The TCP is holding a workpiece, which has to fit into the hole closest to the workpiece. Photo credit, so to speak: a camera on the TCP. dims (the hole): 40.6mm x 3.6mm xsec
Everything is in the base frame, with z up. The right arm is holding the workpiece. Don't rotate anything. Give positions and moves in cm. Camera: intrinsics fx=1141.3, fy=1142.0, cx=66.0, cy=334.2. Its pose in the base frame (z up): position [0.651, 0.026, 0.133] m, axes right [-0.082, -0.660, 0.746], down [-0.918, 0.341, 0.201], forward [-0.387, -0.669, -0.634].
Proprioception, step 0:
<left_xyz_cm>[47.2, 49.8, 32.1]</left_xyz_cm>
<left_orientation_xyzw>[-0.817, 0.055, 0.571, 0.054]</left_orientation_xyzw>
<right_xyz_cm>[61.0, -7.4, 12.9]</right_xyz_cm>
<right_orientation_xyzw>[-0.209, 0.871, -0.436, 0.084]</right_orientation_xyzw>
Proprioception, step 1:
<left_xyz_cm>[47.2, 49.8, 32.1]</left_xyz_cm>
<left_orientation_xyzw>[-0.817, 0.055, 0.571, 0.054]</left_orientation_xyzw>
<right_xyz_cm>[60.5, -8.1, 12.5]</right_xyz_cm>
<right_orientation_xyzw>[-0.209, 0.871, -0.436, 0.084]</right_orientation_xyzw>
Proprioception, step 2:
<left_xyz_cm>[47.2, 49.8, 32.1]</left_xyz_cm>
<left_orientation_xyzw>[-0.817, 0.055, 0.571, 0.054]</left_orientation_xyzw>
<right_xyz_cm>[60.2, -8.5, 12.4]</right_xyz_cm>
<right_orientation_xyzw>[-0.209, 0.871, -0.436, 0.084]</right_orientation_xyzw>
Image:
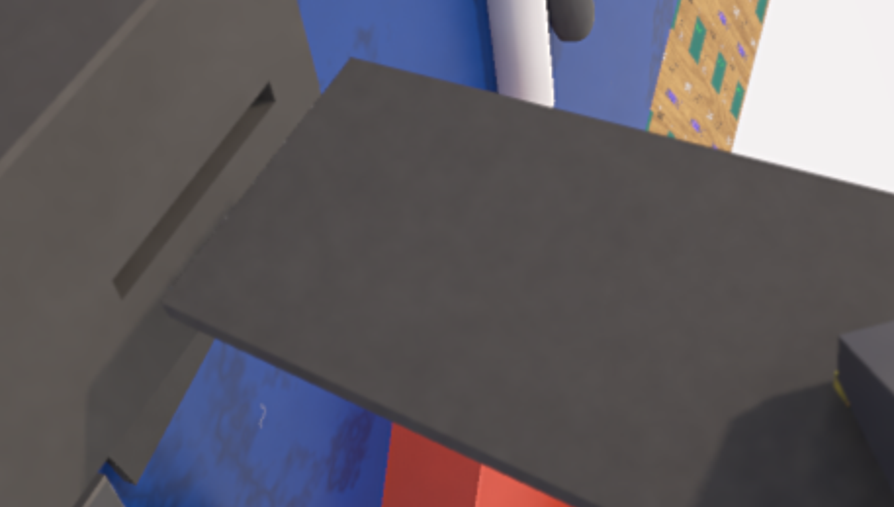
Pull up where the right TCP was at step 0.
[61.0, -7.4, 12.9]
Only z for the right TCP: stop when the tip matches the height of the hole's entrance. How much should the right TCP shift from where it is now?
[0.0, 0.0, -1.4]
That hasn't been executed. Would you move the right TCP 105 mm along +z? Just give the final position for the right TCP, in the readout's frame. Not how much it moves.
[60.2, -8.5, 22.9]
